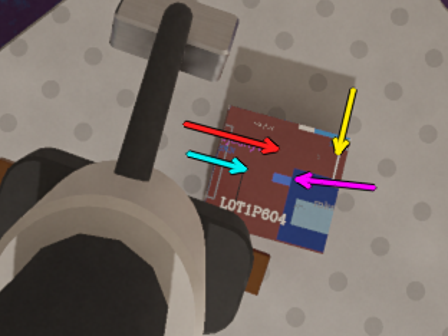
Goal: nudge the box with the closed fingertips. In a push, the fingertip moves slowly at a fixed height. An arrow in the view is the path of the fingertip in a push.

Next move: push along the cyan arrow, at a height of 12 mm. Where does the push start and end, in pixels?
From (189, 153) to (244, 168)

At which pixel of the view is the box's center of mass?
(274, 176)

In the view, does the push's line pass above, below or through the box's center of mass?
Through it

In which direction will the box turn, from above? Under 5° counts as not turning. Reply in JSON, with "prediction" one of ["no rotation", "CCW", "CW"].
{"prediction": "no rotation"}
